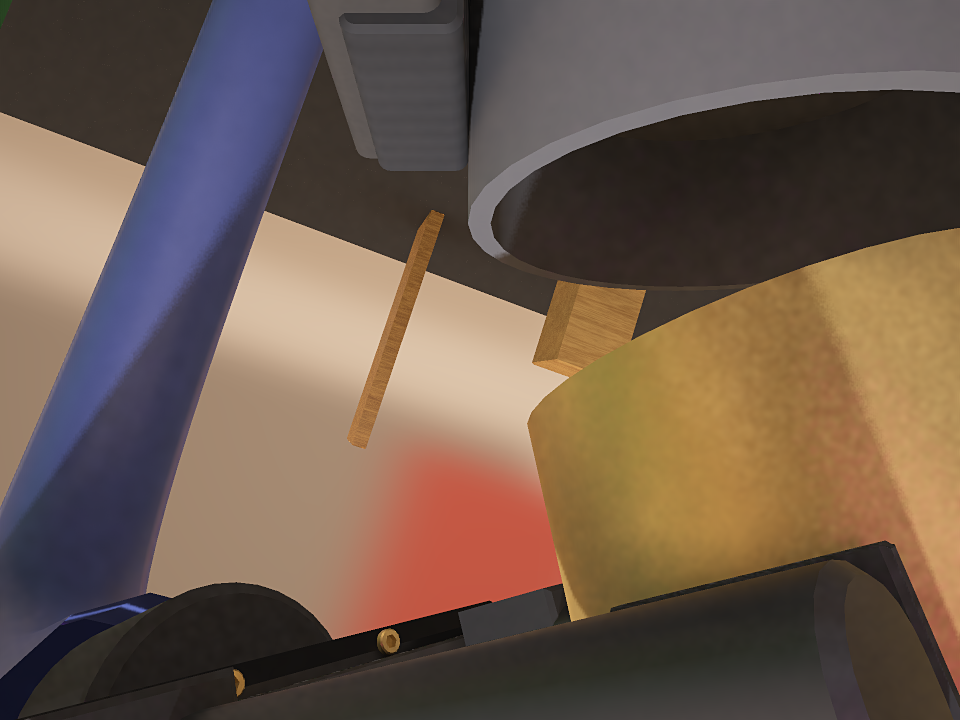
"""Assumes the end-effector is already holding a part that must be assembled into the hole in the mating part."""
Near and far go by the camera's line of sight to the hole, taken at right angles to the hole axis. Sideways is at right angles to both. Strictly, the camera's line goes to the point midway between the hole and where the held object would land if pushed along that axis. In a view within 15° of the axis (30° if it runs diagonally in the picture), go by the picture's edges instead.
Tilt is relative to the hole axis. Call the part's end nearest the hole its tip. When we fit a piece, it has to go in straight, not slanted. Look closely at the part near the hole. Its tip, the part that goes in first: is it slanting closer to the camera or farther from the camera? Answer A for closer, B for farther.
B

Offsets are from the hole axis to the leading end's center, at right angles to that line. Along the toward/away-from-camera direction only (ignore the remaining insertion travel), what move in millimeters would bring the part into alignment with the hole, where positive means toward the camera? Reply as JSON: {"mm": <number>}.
{"mm": 3.6}

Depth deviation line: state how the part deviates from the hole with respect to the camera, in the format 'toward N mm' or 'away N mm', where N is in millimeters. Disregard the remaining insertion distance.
away 3.6 mm

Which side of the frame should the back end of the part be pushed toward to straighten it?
Left

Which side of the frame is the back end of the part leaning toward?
Right
